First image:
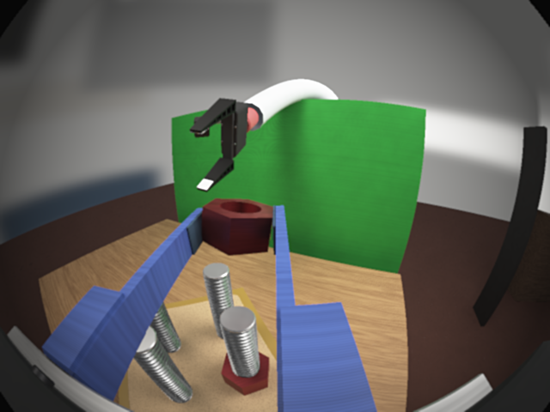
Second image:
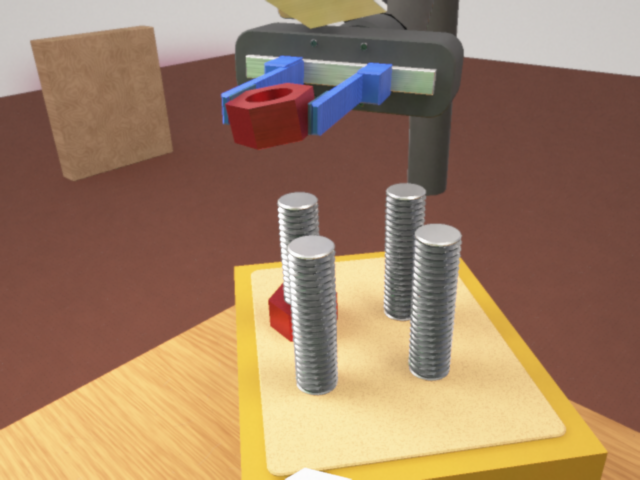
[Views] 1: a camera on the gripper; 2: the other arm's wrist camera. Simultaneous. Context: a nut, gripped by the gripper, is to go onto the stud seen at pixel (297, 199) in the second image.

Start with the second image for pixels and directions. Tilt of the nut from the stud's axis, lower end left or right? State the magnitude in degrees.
right, 8°
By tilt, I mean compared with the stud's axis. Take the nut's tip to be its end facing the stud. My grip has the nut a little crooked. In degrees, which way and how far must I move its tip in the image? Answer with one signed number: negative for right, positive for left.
8°
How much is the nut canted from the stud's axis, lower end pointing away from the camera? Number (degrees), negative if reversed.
0
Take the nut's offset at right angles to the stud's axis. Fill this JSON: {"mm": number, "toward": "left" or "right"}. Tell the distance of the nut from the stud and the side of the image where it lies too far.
{"mm": 9, "toward": "left"}
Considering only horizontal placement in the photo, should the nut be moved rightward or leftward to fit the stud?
It should be moved rightward.
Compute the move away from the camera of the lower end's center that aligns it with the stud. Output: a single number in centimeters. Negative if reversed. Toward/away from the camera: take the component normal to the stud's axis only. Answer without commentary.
2.0
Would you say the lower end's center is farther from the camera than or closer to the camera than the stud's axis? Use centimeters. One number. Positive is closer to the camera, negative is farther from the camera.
2.0
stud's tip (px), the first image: (237, 317)
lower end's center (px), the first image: (237, 239)
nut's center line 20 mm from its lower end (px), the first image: (240, 207)
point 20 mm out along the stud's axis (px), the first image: (234, 295)
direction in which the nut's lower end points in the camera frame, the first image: [-0.15, 0.95, 0.28]
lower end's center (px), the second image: (277, 134)
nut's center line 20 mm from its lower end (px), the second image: (269, 95)
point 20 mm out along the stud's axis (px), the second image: (295, 166)
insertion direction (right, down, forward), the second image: [0.03, 0.89, 0.46]
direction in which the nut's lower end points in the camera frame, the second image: [0.17, 0.87, 0.47]
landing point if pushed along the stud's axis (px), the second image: (282, 214)
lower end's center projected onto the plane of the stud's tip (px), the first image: (242, 295)
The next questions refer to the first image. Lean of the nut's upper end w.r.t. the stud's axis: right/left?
right
